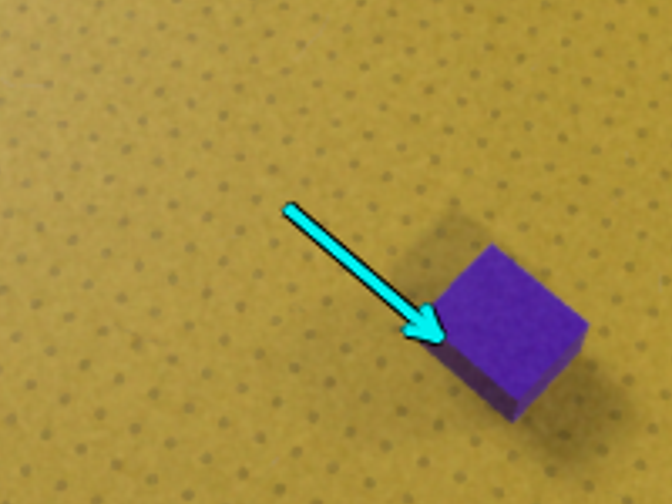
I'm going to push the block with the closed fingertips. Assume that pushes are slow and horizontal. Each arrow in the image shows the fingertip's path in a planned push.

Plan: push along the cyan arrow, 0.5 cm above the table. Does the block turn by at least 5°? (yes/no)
yes
